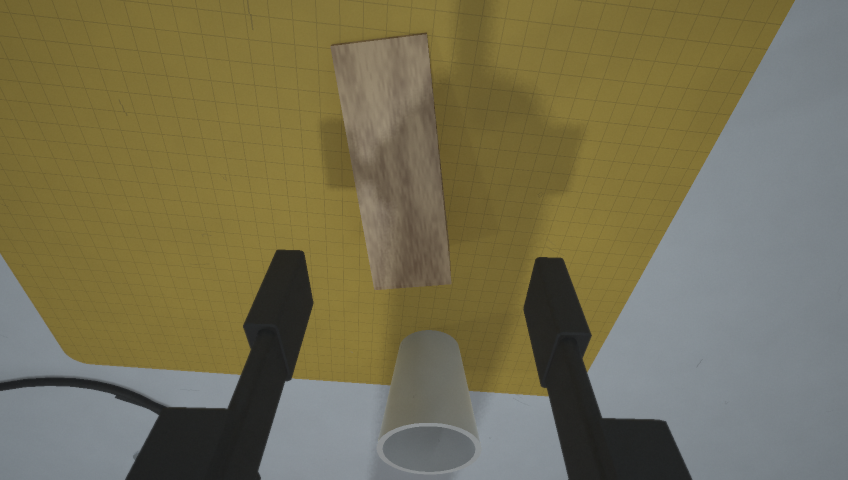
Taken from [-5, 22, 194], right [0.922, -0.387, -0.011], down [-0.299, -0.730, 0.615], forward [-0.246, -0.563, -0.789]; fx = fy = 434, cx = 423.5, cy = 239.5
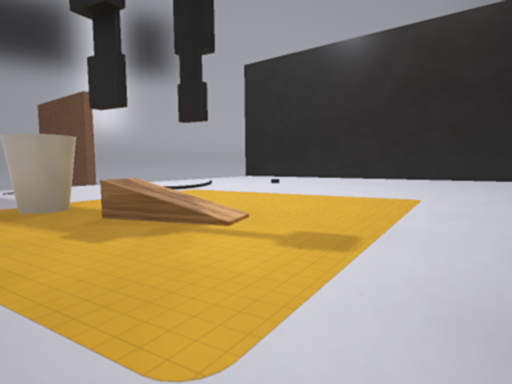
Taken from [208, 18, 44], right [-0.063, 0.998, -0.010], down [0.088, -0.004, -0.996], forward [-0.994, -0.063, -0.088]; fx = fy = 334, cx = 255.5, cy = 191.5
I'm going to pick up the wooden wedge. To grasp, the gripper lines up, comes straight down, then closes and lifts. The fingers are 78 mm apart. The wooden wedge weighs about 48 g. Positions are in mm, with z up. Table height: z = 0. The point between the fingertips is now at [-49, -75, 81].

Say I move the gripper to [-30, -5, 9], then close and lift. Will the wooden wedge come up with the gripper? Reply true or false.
false

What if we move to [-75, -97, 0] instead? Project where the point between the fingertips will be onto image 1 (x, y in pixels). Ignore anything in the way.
[394, 219]

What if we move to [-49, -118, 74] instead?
[459, 339]

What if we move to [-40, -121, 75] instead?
[482, 338]

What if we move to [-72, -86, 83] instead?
[373, 321]

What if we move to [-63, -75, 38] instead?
[392, 222]

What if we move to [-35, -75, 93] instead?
[456, 294]

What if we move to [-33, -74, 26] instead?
[453, 185]
